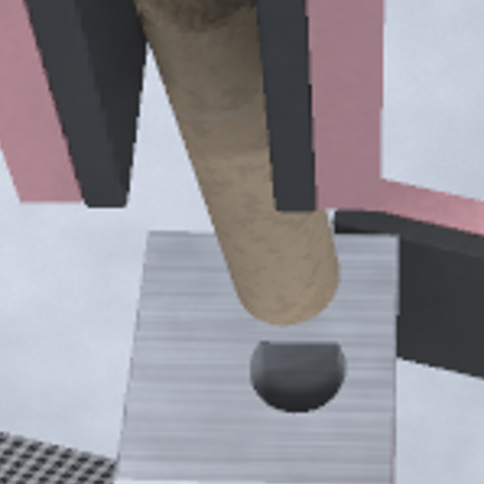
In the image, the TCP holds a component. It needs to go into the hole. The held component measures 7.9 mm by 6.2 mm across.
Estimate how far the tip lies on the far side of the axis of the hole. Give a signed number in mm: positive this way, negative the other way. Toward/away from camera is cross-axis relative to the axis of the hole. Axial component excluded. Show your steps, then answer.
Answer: Tip at [287, 277], hole at [297, 368]
Gap along the axis ≈ 17.8 mm
Pushed straight in, it lands at [297, 389]
Its miss has a component of 20.9 px towards the camera
Scale that way ≈ 10.97 px/mm
Offset = 20.9 / 10.97 = 1.9 mm
Answer: -1.9
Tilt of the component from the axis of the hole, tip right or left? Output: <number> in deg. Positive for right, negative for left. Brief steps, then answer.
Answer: Tip at [287, 277]
30 mm back along its center line: [223, 55]
If it were straight, that would be at [265, 20]
The difference has a component of 44.5 px left
At about 16.65 px/mm, that's 44.5 / 16.65 = 2.7 mm
Its rear end leans asin(2.7 / 30) = 5° that way, so its tip points right
Answer: 5
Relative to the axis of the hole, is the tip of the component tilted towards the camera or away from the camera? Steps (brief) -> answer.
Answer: If it were straight, the component would be seen about 31° from end-on
It's seen about 27° from end-on
Its rear end leans 31 - 27 = 4° towards the camera, so its tip points away from the camera
Answer: Away
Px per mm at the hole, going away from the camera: 10.9
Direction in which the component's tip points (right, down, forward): [0.10, 0.60, 0.79]
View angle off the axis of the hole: 28°
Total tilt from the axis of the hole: 7°
